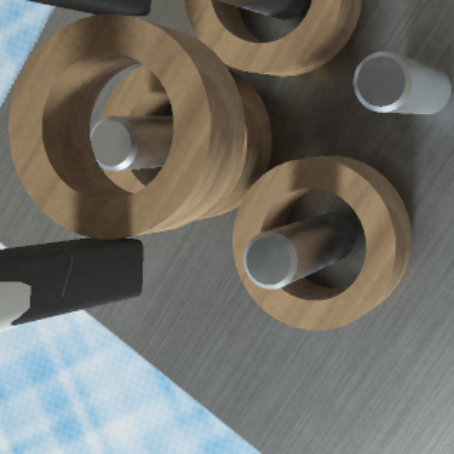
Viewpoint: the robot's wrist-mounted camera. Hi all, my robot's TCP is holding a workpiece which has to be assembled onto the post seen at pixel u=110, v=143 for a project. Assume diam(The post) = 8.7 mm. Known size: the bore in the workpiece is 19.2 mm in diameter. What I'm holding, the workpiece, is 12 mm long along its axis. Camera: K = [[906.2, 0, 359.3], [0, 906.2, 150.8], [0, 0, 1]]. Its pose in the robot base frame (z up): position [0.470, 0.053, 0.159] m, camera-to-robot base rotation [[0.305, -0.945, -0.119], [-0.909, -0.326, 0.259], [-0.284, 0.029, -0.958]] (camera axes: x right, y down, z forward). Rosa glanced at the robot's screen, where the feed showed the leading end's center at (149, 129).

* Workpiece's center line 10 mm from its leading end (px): (113, 126)
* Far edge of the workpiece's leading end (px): (59, 131)
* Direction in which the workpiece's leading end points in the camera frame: [0.25, 0.00, 0.97]
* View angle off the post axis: 32 degrees
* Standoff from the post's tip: 9.6 mm
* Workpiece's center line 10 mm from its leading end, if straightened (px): (111, 129)
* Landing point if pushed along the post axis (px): (181, 128)
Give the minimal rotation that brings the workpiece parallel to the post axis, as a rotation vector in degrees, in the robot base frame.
[-1, -2, 0]
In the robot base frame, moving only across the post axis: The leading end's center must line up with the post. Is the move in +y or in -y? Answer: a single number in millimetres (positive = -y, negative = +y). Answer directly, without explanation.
-10.9
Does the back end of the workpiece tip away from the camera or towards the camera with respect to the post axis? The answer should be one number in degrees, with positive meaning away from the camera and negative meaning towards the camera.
-2
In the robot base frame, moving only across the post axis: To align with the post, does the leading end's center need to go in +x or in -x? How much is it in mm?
-x, 6.1 mm
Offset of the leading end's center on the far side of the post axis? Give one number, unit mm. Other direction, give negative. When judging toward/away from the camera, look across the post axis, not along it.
-12.4
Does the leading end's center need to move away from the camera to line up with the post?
Yes
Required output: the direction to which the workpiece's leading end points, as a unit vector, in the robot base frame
[-0.04, 0.02, -1.00]
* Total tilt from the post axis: 3 degrees
